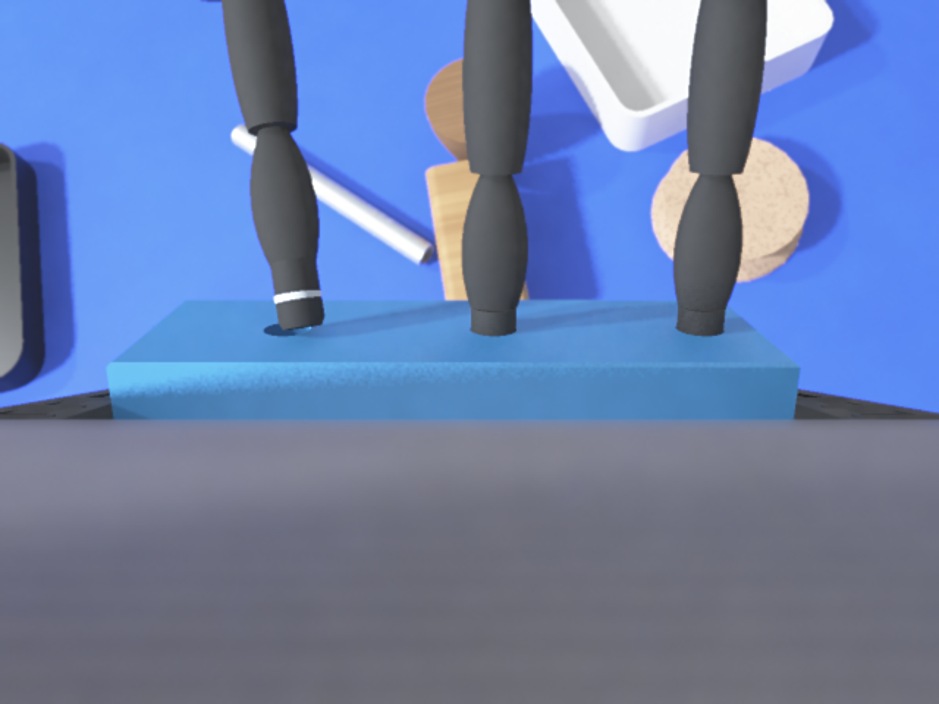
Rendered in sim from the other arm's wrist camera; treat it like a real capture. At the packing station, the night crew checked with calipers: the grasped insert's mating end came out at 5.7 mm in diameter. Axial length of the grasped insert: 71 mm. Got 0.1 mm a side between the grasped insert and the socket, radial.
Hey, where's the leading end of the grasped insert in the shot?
[303, 327]
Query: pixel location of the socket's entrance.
[287, 329]
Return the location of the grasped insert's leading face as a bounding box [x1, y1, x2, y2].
[283, 324, 322, 330]
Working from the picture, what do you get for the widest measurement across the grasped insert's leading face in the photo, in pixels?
39
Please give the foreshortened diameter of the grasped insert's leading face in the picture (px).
2
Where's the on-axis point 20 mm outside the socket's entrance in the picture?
[275, 168]
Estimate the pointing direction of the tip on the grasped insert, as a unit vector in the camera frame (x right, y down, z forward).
[0.15, 0.99, -0.01]
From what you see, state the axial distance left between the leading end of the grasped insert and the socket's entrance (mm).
1.0
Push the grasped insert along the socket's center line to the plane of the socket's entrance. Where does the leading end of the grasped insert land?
[303, 334]
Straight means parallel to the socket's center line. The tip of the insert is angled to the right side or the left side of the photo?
It is angled to the right side.
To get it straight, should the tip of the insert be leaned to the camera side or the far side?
Lean it 20° to the far side.
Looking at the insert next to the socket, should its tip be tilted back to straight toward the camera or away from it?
Its tip should be tilted back away from the camera.
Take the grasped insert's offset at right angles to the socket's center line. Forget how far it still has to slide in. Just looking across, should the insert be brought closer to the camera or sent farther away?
farther away
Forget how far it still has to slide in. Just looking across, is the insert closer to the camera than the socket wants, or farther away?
closer
